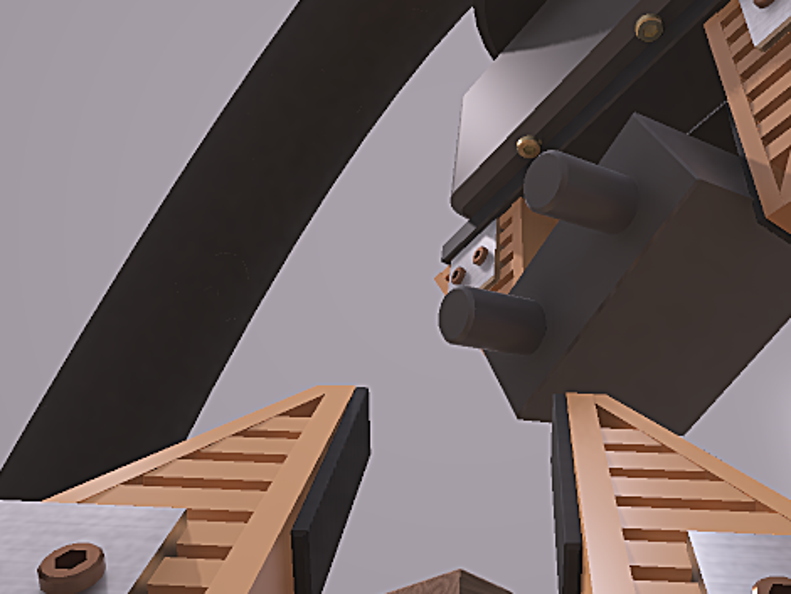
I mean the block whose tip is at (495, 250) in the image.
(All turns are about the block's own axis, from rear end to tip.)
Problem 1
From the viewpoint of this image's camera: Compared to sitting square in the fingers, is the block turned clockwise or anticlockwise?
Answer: Anticlockwise

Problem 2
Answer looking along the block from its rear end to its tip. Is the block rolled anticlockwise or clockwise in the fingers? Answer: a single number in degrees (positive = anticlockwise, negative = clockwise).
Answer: -18

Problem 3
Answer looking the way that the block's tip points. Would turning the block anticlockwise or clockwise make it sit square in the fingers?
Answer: Anticlockwise

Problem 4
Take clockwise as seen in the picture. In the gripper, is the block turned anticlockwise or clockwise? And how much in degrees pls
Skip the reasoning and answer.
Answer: Anticlockwise, 18 deg
